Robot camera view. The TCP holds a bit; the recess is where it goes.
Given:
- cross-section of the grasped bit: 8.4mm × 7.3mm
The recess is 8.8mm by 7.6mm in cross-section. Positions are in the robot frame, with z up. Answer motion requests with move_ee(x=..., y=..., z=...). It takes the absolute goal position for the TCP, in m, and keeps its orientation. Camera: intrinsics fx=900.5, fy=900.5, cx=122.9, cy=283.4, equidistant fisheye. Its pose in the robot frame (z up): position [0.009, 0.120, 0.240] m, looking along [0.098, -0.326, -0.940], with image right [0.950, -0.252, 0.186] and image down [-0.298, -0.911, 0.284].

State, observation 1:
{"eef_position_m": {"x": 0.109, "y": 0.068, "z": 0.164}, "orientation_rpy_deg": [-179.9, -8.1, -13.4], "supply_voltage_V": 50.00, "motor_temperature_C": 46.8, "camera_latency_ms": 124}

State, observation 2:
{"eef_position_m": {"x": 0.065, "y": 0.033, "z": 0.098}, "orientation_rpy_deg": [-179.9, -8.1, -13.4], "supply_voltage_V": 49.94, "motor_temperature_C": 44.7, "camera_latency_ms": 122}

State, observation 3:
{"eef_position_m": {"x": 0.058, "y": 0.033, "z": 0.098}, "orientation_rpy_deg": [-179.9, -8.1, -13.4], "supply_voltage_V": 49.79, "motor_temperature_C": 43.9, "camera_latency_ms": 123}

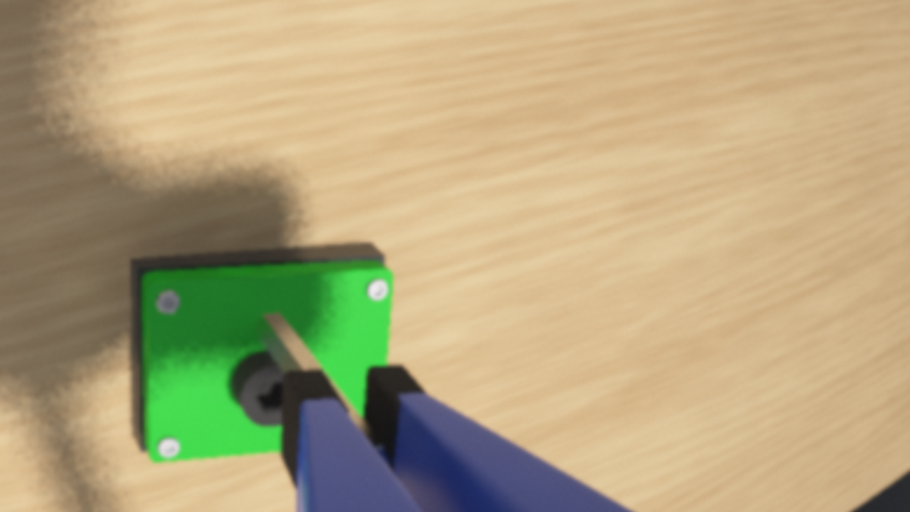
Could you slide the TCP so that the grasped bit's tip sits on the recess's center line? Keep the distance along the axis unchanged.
move_ee(x=0.057, y=0.009, z=0.098)

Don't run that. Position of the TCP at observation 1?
{"x": 0.109, "y": 0.068, "z": 0.164}

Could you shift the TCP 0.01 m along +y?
move_ee(x=0.058, y=0.043, z=0.098)
